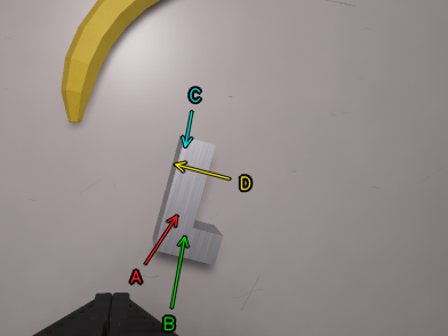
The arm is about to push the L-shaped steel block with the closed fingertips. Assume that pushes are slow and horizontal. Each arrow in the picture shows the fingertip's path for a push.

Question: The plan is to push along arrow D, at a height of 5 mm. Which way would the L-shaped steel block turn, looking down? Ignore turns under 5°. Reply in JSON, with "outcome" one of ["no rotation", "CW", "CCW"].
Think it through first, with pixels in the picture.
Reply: The push goes from [229, 178] to [175, 164].
In the picture, it goes mostly left.
The center of mass is at [185, 204].
The push's line passes above the center of mass.
Pushing left, above the center of mass, turns it counterclockwise.
Answer: {"outcome": "CCW"}
